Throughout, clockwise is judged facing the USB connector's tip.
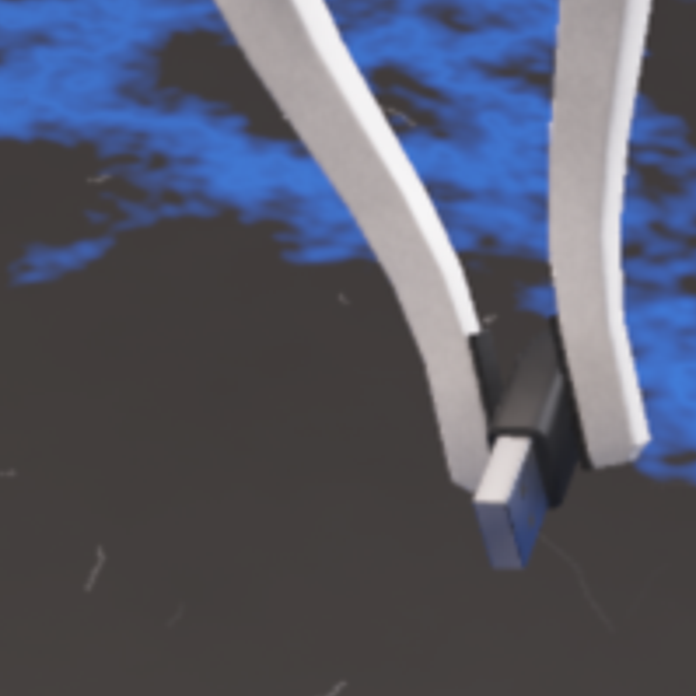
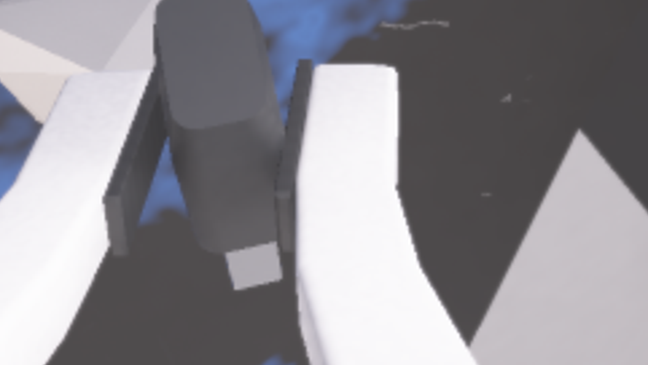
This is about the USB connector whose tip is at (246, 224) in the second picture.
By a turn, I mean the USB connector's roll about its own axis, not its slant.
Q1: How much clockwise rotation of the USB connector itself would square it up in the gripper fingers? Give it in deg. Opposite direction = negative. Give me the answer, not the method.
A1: -13

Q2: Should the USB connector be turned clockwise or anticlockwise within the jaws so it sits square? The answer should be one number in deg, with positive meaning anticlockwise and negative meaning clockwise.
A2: 13

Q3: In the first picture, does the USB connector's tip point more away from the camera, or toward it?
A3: toward

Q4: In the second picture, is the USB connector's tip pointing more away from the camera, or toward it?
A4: away
